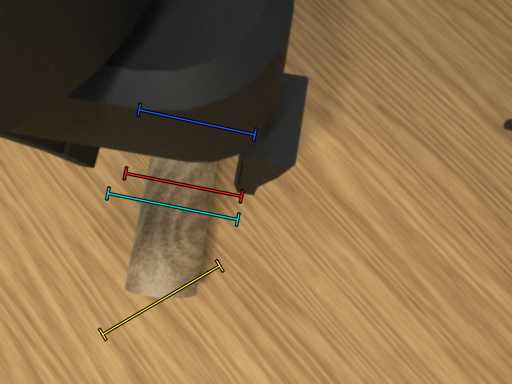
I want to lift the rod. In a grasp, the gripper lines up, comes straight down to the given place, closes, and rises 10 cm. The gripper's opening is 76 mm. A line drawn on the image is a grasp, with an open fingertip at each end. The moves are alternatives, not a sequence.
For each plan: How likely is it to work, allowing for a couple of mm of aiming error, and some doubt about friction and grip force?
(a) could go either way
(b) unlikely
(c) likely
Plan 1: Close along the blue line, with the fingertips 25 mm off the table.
b
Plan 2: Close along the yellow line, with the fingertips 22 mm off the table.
b
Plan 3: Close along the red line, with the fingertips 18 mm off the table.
c
